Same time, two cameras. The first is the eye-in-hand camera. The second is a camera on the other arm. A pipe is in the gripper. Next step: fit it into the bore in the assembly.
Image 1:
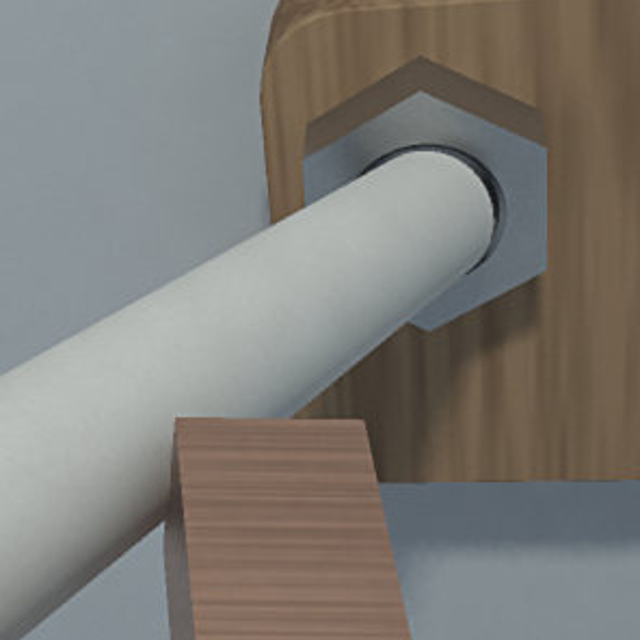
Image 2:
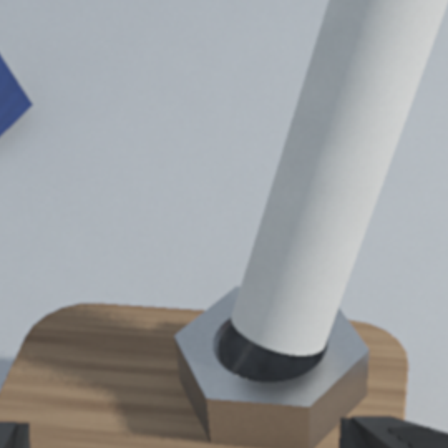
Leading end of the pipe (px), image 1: x=426, y=217
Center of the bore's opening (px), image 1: x=424, y=215
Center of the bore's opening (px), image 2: x=270, y=342
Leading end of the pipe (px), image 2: x=278, y=329
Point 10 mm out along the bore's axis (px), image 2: x=268, y=296
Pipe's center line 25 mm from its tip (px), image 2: x=324, y=190
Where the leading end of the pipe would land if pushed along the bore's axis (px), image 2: x=278, y=344
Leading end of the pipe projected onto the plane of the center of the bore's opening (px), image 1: x=426, y=204
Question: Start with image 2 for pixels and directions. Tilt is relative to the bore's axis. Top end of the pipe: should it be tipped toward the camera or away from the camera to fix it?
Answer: toward
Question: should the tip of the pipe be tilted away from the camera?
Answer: yes
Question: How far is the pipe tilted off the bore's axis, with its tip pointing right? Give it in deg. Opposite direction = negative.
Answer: -18
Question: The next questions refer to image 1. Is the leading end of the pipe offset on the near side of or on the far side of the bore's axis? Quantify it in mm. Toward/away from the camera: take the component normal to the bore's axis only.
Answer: 1.5 mm to the near side
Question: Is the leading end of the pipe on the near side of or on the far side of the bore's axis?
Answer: Near side
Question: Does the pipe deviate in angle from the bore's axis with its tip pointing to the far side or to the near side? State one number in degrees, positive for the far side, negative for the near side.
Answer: 16
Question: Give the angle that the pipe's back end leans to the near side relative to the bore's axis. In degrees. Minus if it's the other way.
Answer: 16
